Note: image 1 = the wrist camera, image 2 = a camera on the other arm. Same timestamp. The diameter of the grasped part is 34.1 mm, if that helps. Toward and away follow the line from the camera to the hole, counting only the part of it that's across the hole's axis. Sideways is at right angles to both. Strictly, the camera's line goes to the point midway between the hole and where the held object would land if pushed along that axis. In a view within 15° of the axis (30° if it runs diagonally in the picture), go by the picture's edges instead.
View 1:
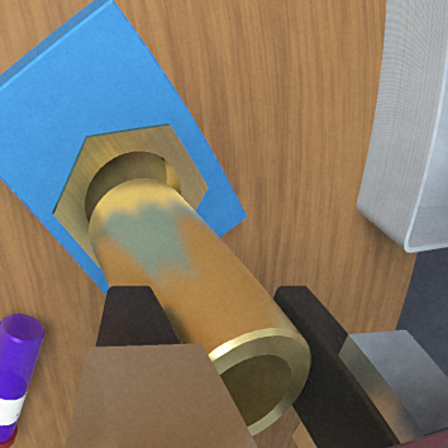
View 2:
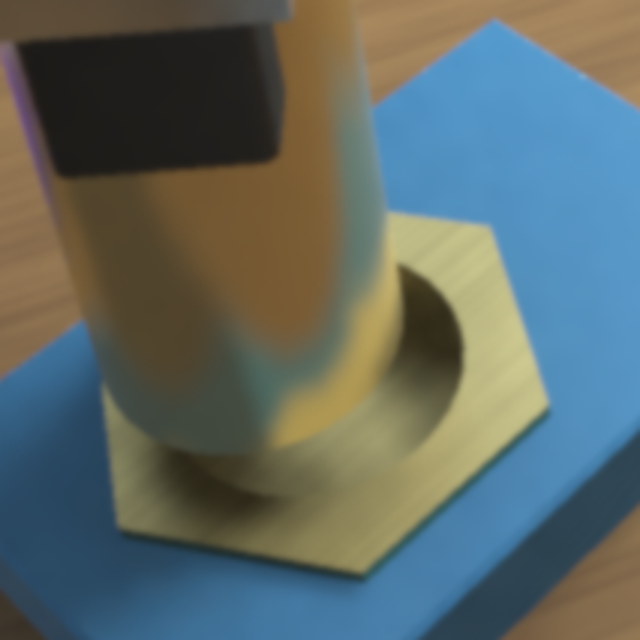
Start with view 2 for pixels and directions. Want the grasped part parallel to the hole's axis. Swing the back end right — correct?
No
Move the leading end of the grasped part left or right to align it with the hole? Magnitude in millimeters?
Right, 5.8 mm
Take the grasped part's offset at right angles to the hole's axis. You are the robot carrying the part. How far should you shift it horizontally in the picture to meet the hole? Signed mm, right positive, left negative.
+5.8 mm
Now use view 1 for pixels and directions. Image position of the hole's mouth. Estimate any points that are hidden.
(134,200)
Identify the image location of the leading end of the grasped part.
(138,227)
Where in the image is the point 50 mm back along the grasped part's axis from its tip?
(200,320)
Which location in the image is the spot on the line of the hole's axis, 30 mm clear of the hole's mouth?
(168,245)
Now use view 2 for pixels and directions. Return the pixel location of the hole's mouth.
(316,366)
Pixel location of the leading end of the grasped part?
(252,328)
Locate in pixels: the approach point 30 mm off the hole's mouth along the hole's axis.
(271,192)
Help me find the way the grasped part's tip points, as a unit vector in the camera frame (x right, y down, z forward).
[0.03, 0.78, 0.62]
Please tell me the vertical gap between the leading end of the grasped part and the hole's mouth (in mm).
7.8 mm
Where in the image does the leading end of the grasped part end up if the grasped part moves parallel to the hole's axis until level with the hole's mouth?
(264,371)
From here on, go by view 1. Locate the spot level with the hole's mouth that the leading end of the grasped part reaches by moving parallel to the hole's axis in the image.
(131,216)
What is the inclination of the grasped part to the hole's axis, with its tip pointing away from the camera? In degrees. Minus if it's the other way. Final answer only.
2.0
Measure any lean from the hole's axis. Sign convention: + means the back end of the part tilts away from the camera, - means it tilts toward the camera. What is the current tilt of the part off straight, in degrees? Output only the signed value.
-2.0
